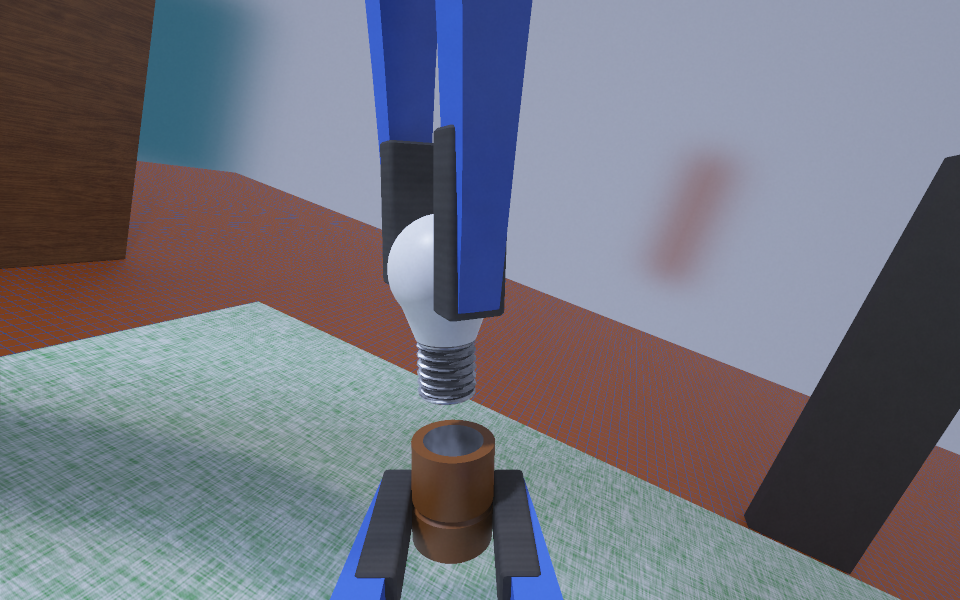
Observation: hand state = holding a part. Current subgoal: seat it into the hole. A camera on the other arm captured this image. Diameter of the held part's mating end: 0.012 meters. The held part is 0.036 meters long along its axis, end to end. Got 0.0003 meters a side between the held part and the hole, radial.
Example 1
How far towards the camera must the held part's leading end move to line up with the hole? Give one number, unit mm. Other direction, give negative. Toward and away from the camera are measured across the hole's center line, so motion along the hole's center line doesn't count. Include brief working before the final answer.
Leading end at [447, 392], hole at [453, 439]
Gap along the axis ≈ 10.2 mm
Pushed straight in, it lands at [446, 438]
Its miss has a component of 1.5 px farther from the camera
Scale that way ≈ 2.49 px/mm
Offset = 1.5 / 2.49 = 0.6 mm
=> 0.6

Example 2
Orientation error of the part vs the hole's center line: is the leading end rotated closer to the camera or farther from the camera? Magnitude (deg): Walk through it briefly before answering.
Leading end at [447, 392]
10 mm back along its center line: [446, 346]
If it were straight, that would be at [447, 346]
The difference has a component of 0.2 px closer to the camera
At about 1.64 px/mm, that's 0.2 / 1.64 = 0.1 mm
Its tail end leans asin(0.1 / 10) = 1° that way, so its leading end points farther from the camera
=> farther, 1 deg

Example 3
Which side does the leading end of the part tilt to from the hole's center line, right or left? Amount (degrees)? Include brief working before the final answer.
Leading end at [447, 392]
10 mm back along its center line: [446, 346]
If it were straight, that would be at [447, 346]
The difference has a component of 1.4 px left
At about 5.05 px/mm, that's 1.4 / 5.05 = 0.3 mm
Its tail end leans asin(0.3 / 10) = 2° that way, so its leading end points right
=> right, 2 deg

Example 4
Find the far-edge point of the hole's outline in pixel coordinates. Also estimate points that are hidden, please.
[453, 424]

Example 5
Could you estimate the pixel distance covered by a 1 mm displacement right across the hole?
4.8

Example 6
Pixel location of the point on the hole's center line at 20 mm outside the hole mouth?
[454, 348]

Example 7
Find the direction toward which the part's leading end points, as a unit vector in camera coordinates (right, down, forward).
[0.00, 0.97, 0.24]

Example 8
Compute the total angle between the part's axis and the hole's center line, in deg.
2 deg
